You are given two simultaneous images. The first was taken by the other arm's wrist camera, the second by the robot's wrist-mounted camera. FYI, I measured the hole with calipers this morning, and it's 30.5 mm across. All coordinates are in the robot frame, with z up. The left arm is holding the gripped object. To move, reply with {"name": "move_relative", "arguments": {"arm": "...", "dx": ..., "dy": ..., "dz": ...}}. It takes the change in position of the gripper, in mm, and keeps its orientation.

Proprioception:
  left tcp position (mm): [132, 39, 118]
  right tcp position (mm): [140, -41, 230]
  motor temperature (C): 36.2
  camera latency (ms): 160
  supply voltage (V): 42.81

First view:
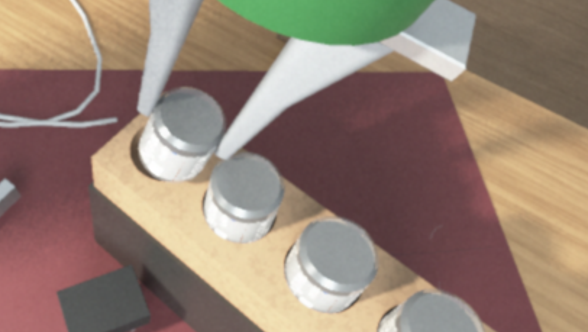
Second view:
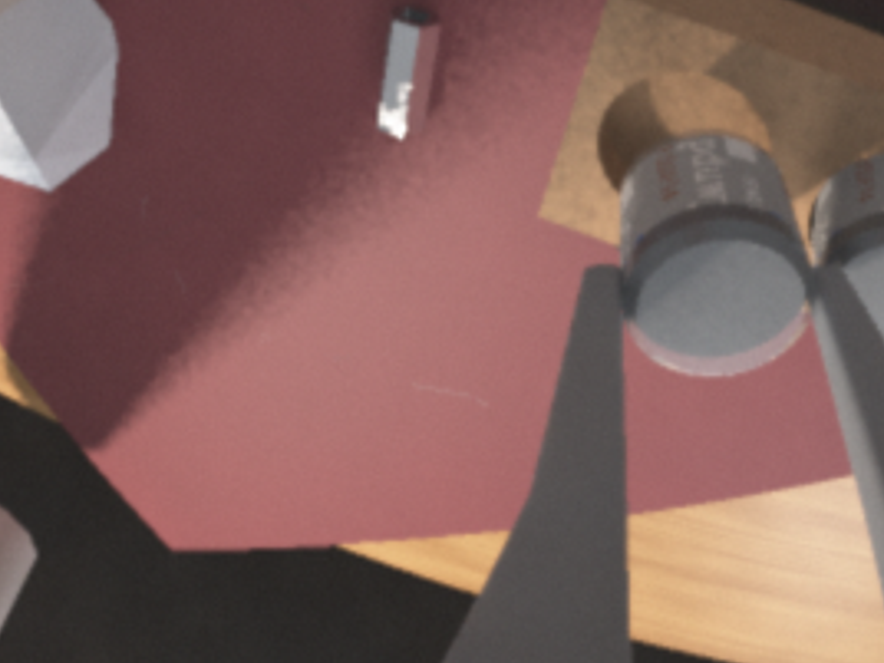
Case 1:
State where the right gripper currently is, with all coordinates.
[140, -41, 230]

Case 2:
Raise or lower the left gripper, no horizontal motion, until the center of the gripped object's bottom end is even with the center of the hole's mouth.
{"name": "move_relative", "arguments": {"arm": "left", "dx": 0, "dy": 0, "dz": -7}}
